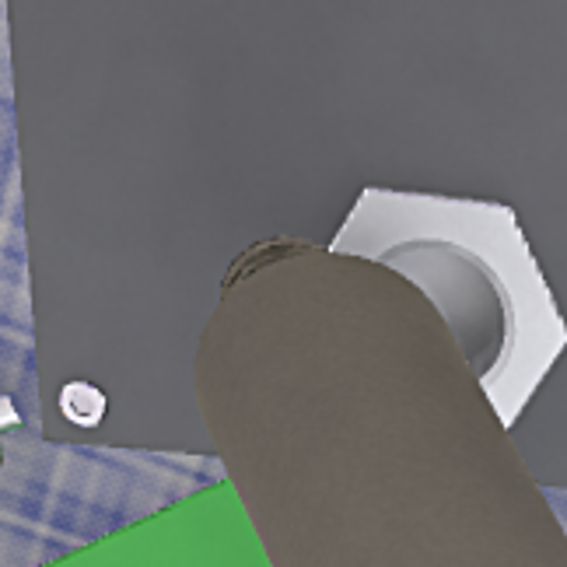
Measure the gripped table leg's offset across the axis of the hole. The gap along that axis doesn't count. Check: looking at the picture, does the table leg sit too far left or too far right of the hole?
Too far left

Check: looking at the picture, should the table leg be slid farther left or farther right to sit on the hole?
Farther right

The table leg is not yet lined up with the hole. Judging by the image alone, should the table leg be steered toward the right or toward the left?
Toward the right

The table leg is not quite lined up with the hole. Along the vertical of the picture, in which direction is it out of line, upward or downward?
Upward

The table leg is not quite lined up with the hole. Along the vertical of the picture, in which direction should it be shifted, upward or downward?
Downward

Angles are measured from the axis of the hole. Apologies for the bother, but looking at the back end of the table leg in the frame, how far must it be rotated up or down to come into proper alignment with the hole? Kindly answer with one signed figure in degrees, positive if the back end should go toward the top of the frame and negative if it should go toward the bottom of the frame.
+14°

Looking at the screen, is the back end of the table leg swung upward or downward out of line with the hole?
downward

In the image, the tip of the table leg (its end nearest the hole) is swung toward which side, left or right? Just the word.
left
